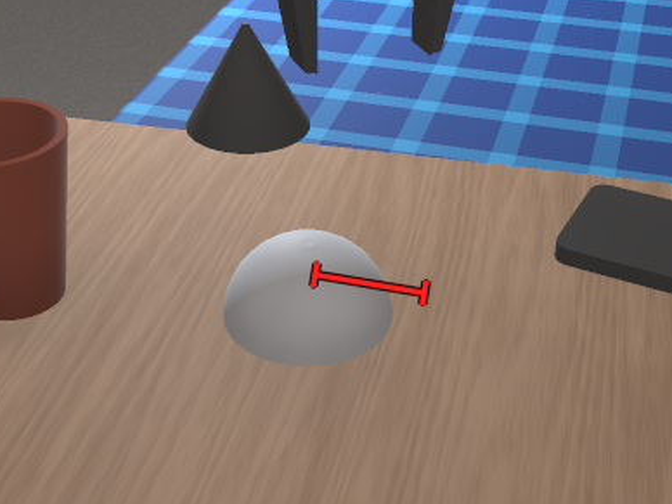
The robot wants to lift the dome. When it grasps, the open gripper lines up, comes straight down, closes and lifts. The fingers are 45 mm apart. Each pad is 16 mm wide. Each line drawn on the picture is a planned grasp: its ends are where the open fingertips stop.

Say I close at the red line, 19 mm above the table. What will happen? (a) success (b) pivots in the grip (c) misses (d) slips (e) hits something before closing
e
